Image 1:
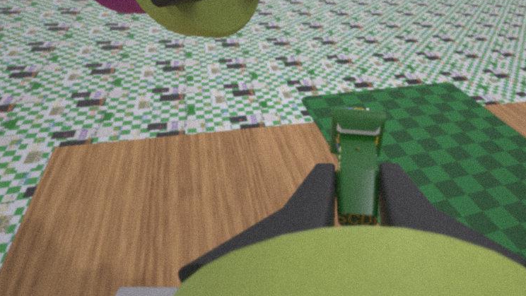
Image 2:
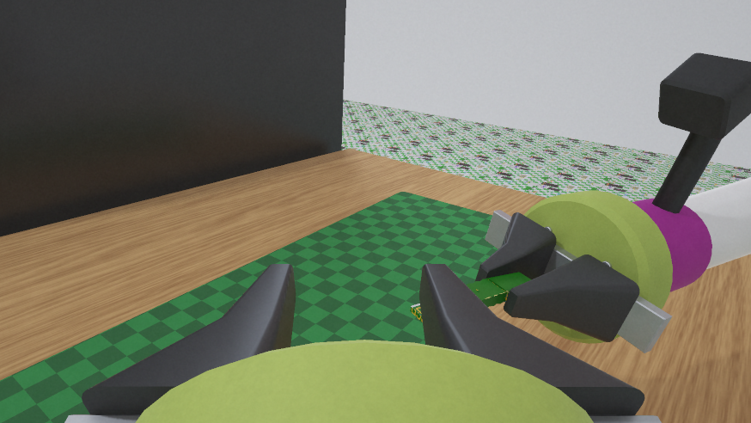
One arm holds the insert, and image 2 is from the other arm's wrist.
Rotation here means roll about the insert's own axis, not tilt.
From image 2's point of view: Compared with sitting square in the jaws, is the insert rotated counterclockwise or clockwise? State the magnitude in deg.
Counterclockwise, 5°
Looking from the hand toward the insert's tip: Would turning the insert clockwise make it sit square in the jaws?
No
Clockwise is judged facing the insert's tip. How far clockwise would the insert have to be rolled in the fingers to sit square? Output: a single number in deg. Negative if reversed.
5
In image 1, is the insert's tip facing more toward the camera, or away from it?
Away
